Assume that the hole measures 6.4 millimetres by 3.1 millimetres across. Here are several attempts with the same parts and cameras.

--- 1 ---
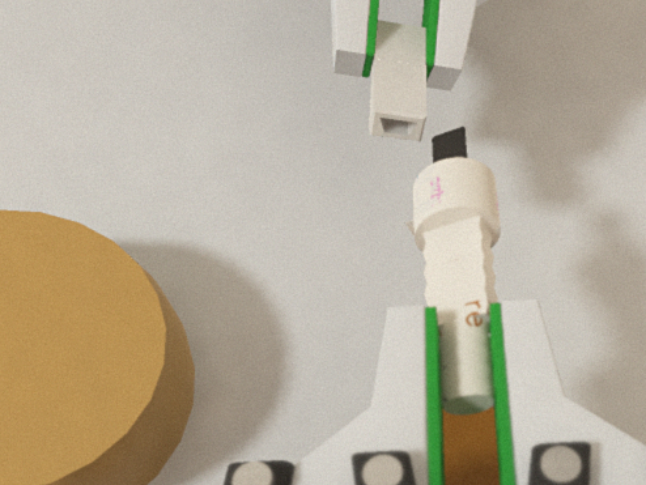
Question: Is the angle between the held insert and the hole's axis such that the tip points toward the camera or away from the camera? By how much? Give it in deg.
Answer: away, 1°

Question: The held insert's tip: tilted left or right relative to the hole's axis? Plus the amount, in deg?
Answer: left, 1°

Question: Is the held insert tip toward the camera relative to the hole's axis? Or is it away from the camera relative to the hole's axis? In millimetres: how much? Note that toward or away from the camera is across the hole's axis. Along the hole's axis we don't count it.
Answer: away, 2 mm
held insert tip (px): (451, 136)

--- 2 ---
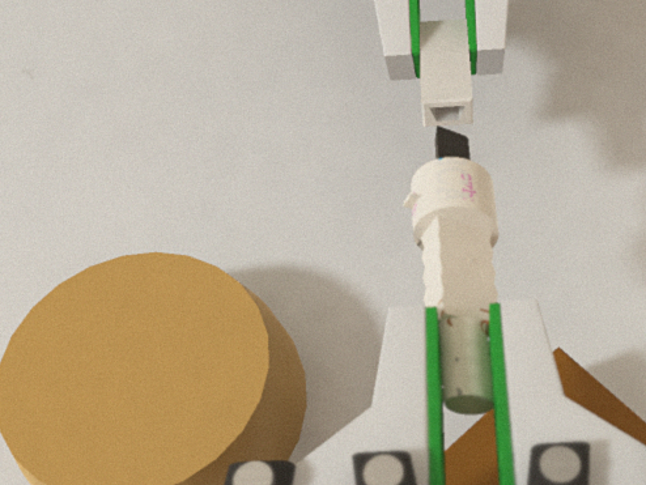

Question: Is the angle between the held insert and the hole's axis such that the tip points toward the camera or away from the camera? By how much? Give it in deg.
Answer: toward, 2°

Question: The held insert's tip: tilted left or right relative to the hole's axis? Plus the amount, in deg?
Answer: left, 1°

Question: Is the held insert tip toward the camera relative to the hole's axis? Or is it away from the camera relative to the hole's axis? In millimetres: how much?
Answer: toward, 1 mm
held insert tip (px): (448, 135)

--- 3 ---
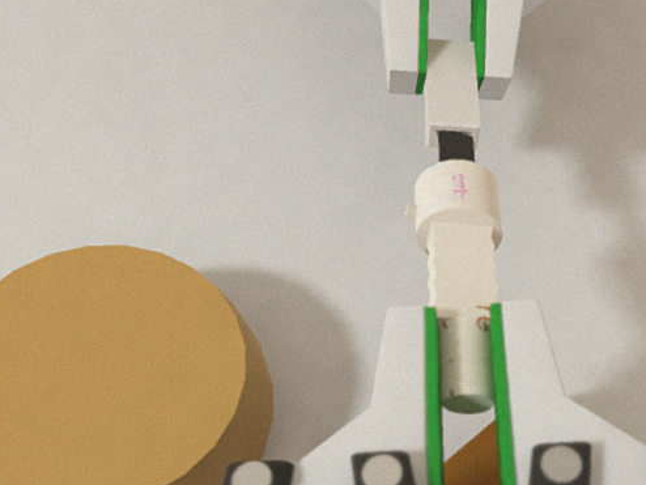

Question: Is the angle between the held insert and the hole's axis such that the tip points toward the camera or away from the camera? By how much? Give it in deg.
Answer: 0°

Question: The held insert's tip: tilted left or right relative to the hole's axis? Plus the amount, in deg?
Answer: 0°

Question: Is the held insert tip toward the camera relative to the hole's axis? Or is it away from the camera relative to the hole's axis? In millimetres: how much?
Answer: toward, 1 mm
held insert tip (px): (454, 139)

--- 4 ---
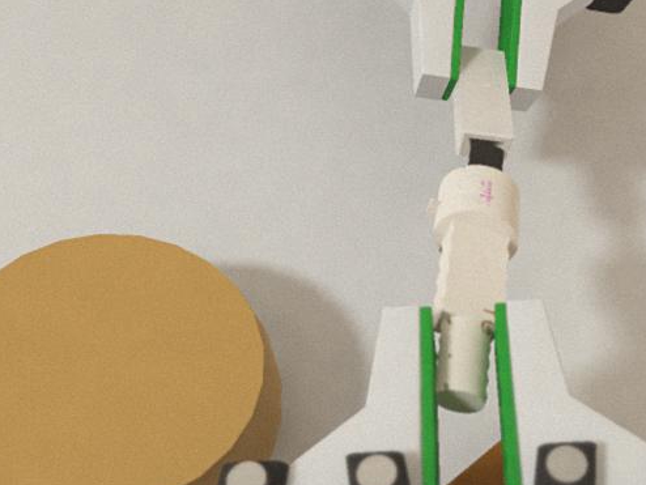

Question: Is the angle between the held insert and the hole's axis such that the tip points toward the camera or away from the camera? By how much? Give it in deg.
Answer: away, 3°

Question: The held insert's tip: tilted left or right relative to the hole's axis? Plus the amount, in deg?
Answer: right, 7°

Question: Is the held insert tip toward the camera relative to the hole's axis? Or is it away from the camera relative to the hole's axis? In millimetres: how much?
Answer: 0 mm
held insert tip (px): (485, 148)

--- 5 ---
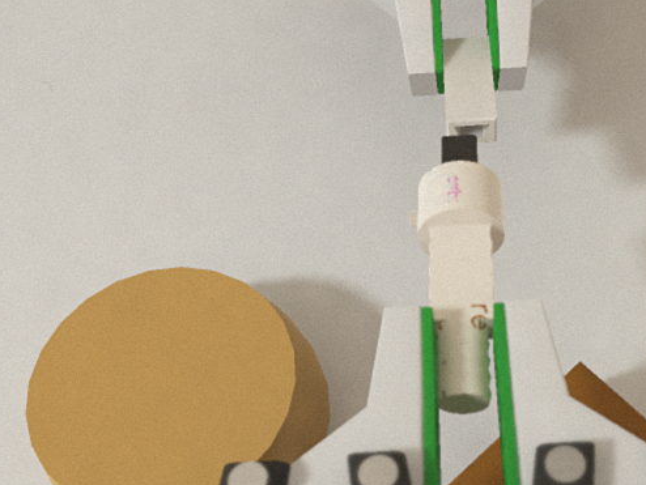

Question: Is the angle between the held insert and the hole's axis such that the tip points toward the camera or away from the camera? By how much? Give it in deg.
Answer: away, 1°

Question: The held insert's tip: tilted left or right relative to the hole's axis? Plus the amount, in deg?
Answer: right, 2°

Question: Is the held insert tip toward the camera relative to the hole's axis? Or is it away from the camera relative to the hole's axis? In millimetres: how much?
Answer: toward, 4 mm
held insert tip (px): (459, 140)

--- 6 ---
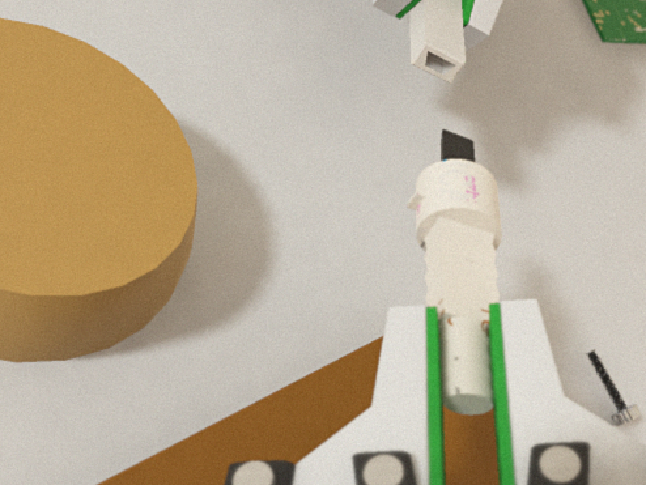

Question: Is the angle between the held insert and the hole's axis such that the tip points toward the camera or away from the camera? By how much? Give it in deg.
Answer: 0°

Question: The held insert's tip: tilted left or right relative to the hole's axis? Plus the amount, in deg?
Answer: 0°

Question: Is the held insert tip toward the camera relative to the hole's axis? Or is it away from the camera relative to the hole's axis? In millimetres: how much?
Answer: toward, 3 mm
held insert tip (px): (454, 139)

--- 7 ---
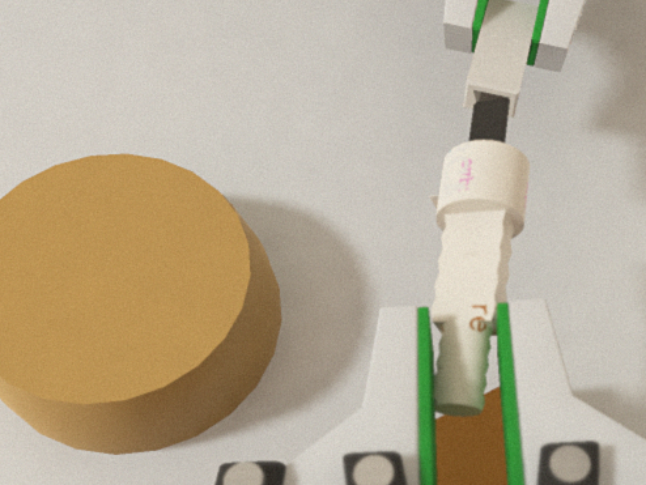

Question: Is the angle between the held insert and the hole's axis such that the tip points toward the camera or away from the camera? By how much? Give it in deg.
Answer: toward, 9°

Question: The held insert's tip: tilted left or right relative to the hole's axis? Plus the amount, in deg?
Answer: left, 6°

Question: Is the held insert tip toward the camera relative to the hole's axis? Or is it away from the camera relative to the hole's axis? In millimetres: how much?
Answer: toward, 3 mm
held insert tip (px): (494, 104)

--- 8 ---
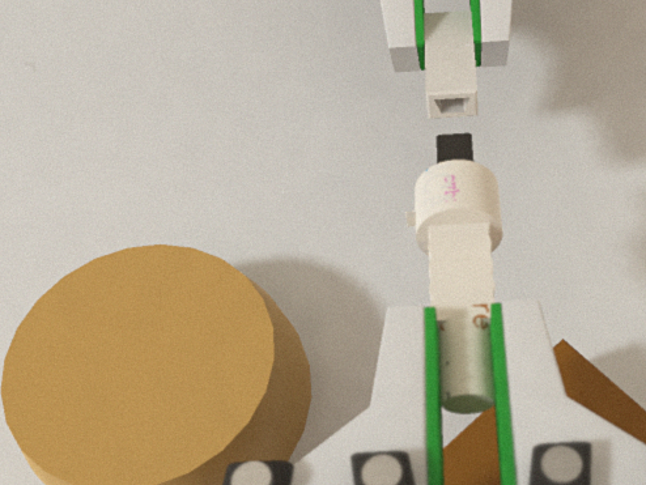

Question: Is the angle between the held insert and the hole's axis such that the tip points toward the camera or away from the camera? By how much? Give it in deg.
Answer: 0°

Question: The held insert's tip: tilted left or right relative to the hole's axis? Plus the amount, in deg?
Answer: 0°

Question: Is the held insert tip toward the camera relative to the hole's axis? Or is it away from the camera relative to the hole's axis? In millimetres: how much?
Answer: 0 mm
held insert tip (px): (454, 139)
